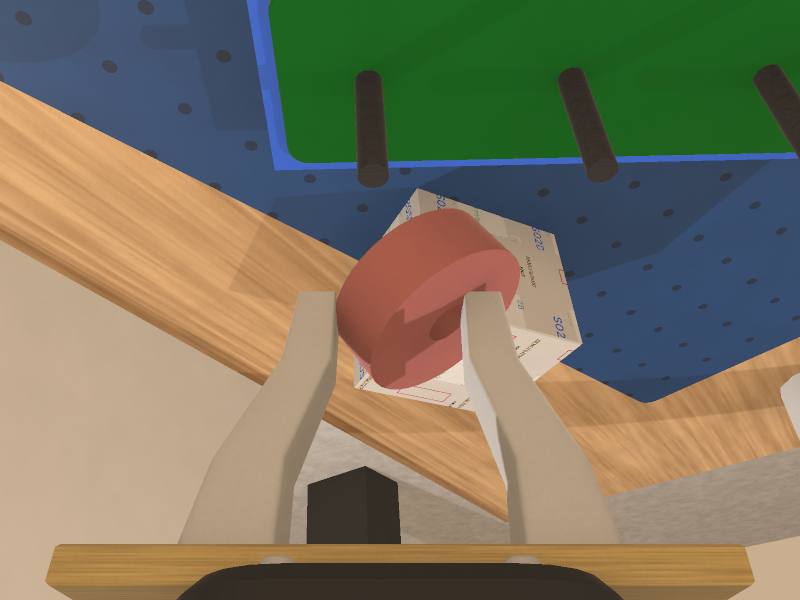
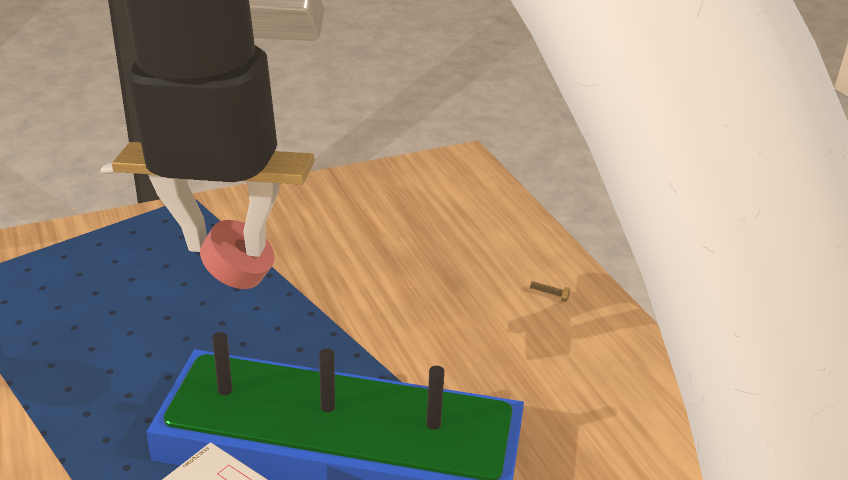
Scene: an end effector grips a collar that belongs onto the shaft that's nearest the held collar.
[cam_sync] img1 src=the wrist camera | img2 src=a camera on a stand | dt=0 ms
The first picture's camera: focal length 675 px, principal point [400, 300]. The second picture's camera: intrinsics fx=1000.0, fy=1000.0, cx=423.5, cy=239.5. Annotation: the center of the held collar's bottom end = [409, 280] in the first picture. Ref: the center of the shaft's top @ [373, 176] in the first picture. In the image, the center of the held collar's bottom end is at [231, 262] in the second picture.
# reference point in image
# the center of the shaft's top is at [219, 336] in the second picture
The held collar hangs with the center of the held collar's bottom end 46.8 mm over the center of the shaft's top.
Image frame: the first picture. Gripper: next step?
Tilt the collar's tail end 31° to the left, pivoting on its leading end. Shift the collar 7.2 mm to the left and 11.8 mm further from the camera. Then push it straight on.
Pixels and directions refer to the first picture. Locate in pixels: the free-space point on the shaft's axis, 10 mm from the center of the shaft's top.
[374, 202]
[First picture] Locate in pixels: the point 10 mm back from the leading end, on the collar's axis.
[436, 310]
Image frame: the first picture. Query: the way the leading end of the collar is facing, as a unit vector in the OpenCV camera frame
[-0.57, -0.65, 0.50]
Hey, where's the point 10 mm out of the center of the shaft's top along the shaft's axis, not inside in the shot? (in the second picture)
[218, 323]
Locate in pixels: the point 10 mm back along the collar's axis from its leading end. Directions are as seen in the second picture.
[239, 250]
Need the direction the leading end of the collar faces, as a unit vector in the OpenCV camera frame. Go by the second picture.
[-0.55, 0.65, 0.53]
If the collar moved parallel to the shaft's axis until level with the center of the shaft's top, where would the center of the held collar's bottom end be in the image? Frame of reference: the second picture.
[237, 325]
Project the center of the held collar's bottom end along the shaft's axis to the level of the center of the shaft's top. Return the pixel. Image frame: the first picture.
[397, 141]
